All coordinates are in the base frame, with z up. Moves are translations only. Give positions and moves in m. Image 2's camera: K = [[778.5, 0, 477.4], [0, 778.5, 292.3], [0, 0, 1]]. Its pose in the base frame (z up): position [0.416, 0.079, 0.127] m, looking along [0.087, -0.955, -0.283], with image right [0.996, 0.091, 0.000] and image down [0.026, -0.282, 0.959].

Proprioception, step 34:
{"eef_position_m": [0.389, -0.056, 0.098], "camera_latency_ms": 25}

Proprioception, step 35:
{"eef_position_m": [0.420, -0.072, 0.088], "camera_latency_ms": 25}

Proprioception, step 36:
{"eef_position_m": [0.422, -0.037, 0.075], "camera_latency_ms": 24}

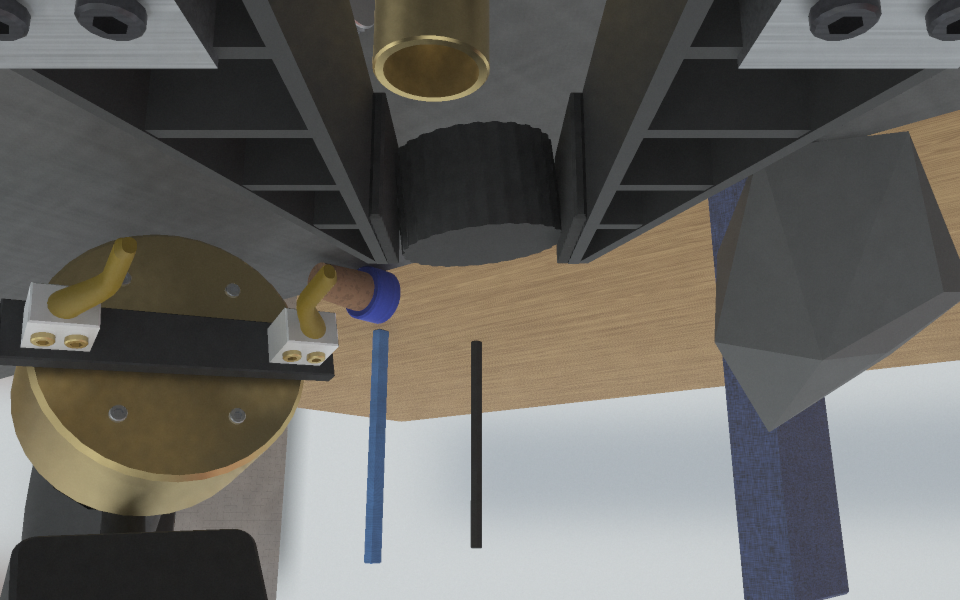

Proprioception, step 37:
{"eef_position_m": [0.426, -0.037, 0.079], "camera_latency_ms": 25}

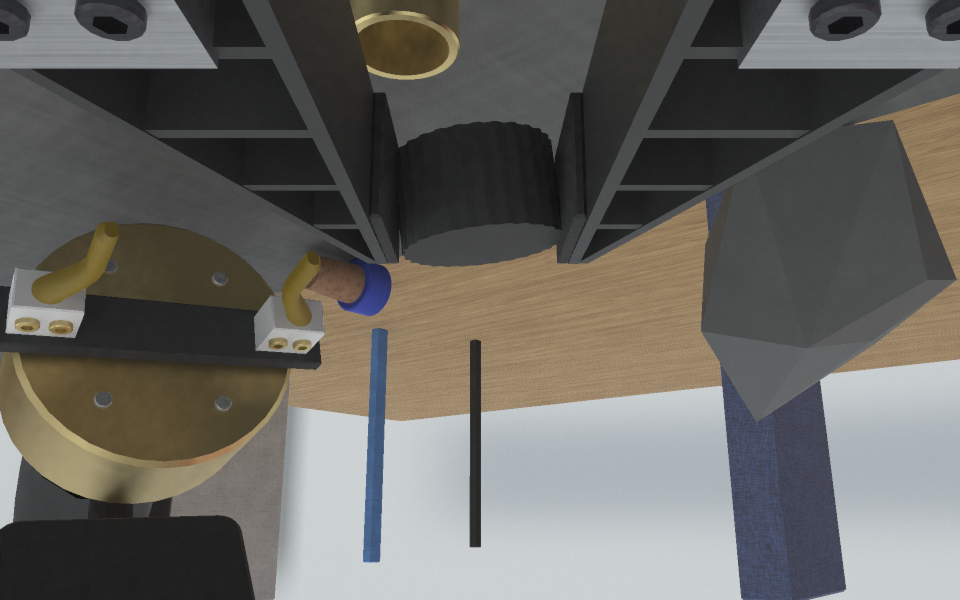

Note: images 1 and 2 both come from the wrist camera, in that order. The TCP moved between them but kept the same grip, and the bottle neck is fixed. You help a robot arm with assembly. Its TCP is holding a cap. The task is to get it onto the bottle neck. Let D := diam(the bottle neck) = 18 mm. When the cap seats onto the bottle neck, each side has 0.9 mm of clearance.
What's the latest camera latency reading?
25 ms
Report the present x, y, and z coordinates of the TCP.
[0.426, -0.037, 0.079]
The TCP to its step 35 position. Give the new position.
[0.420, -0.072, 0.088]
